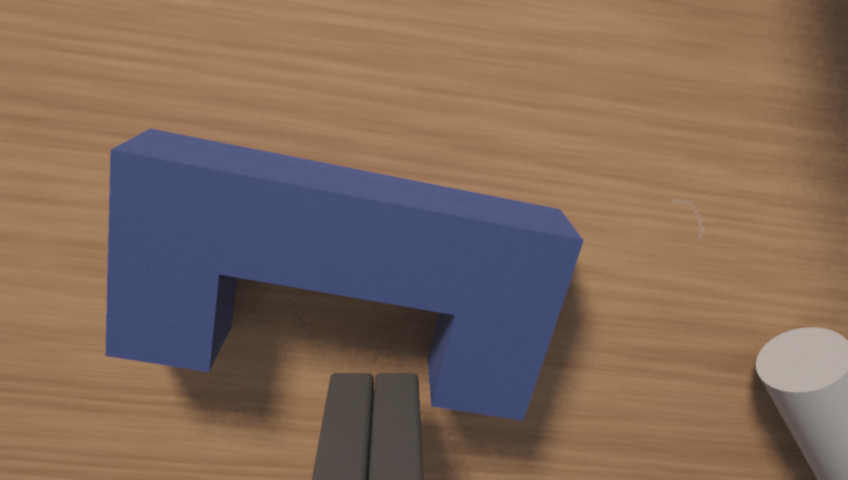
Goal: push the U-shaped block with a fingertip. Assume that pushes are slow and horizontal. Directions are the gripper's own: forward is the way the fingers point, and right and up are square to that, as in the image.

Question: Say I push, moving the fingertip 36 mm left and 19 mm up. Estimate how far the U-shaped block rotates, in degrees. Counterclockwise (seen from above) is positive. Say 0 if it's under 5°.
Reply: -19

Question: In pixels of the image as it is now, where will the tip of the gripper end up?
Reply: (159, 306)

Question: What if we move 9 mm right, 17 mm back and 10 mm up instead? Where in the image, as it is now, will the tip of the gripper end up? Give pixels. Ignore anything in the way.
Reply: (431, 415)

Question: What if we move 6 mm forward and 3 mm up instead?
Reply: (375, 371)
